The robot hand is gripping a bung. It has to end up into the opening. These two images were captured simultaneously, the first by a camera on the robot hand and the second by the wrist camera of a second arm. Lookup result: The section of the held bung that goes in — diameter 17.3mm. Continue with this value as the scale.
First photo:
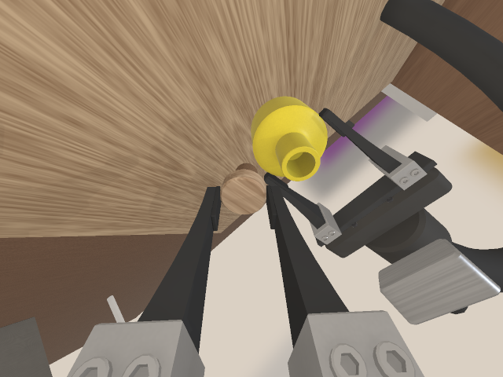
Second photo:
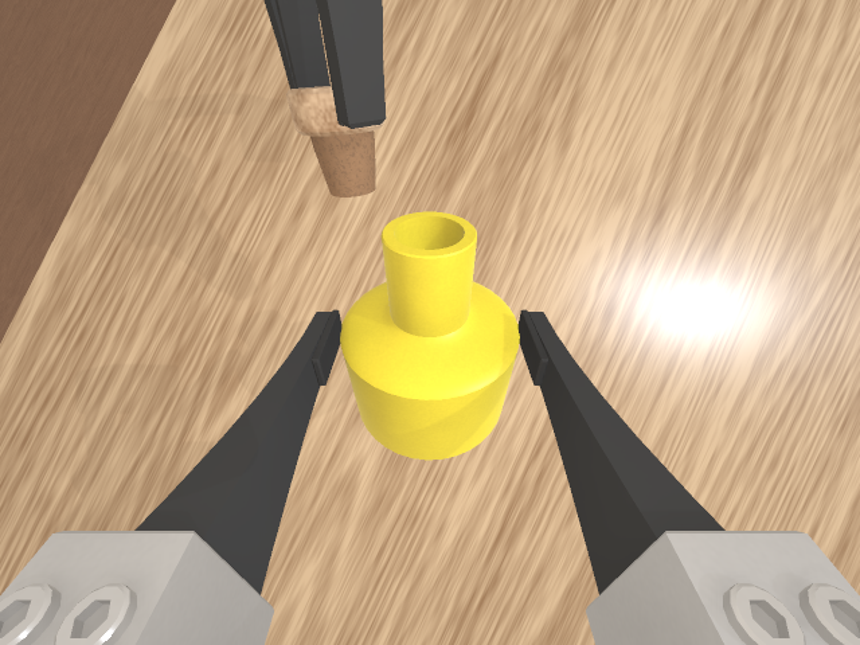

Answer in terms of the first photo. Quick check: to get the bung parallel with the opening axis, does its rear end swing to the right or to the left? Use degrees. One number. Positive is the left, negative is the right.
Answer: -5
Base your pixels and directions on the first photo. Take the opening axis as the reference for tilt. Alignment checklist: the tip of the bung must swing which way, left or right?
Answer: left
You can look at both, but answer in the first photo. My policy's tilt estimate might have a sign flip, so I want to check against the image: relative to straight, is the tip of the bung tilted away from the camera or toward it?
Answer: The tip is tilted away from the camera.
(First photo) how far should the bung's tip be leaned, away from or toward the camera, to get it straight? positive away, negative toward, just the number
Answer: -3°
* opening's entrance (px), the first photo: [300, 165]
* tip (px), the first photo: [246, 173]
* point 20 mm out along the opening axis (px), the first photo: [310, 182]
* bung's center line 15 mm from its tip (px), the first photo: [244, 186]
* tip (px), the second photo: [353, 190]
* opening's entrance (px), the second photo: [429, 231]
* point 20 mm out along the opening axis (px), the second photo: [428, 144]
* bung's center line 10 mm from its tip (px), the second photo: [346, 154]
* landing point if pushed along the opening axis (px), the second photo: [353, 194]
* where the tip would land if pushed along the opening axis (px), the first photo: [246, 172]
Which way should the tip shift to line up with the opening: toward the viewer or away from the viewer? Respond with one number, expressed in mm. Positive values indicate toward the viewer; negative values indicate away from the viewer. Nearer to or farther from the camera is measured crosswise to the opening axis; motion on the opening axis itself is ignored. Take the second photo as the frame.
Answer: 27.9
